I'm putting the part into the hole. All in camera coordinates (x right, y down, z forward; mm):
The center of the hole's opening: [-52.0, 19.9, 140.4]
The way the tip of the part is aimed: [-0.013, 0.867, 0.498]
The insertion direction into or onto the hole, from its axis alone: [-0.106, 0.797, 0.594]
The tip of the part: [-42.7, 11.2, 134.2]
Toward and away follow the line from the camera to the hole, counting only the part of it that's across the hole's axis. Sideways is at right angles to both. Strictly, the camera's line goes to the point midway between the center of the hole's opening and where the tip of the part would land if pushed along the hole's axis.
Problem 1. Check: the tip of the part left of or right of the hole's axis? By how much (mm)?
Right, 7.7 mm

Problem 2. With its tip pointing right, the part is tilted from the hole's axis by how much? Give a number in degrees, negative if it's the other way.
3

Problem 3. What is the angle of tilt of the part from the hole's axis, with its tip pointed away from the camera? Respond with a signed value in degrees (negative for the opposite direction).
-8
